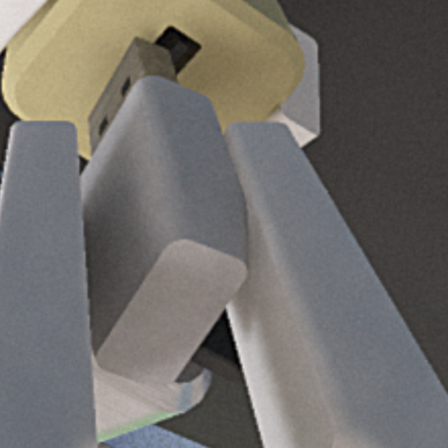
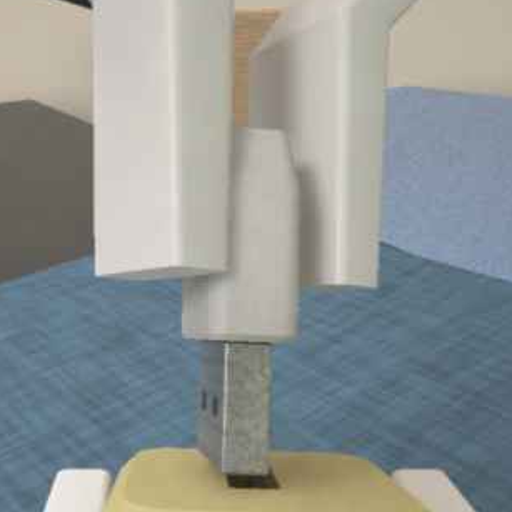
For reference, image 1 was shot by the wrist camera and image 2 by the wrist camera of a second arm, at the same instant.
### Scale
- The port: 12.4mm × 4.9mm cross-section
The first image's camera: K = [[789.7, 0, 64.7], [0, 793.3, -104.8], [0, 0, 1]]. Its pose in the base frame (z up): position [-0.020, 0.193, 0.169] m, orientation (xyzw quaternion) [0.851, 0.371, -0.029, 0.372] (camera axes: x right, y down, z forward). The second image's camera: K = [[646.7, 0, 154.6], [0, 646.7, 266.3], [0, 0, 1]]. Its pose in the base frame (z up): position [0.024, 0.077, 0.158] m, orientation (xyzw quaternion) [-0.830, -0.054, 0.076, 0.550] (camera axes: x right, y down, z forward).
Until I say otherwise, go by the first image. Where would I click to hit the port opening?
(153, 73)
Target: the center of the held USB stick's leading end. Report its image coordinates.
(127, 84)
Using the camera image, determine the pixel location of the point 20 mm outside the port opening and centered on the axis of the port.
(173, 193)
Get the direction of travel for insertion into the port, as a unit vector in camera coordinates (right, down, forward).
[0.01, -0.34, 0.94]
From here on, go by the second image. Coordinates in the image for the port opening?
(249, 472)
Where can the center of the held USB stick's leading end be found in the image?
(229, 462)
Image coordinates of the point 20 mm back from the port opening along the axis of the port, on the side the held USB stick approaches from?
(250, 277)
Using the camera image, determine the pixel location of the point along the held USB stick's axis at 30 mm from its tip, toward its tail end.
(238, 166)
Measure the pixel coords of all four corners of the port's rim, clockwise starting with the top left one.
(221, 458), (265, 459), (281, 489), (229, 488)
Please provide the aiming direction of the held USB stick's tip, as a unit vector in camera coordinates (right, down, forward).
[-0.04, 0.99, -0.11]
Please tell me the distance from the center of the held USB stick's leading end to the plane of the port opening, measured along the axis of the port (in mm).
1 mm
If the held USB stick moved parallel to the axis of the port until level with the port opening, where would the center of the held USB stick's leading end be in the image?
(229, 477)
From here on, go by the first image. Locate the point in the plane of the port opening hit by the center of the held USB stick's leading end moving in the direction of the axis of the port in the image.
(126, 77)
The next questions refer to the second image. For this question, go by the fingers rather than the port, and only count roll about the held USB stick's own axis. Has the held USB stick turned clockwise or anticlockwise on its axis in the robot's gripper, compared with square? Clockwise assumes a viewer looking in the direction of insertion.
Clockwise
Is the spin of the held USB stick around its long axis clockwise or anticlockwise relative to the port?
Anticlockwise
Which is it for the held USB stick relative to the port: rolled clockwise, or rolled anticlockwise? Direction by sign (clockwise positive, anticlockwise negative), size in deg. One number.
-10
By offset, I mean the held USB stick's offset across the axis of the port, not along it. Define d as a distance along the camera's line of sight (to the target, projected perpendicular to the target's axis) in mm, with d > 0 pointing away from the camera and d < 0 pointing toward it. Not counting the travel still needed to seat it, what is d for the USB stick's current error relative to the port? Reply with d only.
-2
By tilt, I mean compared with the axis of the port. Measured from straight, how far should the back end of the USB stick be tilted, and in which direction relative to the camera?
2°, toward the camera
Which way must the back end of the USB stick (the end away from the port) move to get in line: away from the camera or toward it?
Toward it
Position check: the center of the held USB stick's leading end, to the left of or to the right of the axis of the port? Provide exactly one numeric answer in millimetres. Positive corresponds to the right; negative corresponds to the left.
-2
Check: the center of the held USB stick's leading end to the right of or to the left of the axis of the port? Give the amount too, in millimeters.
Left, 2 mm
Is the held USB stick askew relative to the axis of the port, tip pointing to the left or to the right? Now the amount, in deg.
Left, 1°
